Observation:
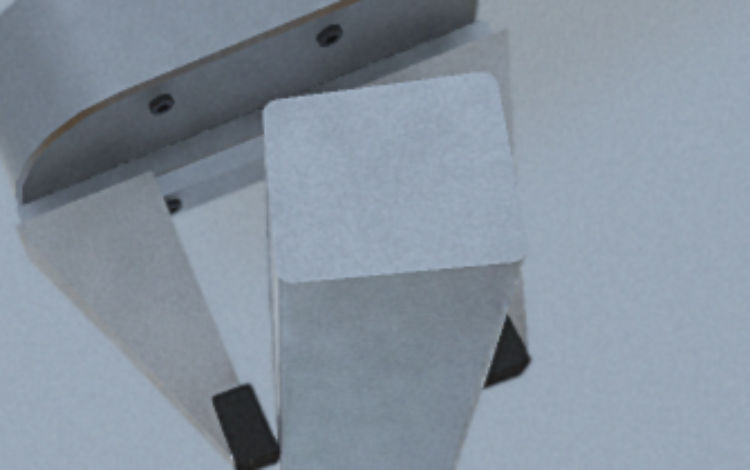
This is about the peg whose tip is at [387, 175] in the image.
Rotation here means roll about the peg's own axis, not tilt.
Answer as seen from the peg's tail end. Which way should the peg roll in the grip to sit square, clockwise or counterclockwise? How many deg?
clockwise, 18°

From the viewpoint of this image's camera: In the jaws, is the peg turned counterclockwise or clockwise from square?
clockwise

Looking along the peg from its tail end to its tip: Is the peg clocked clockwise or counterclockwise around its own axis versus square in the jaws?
counterclockwise
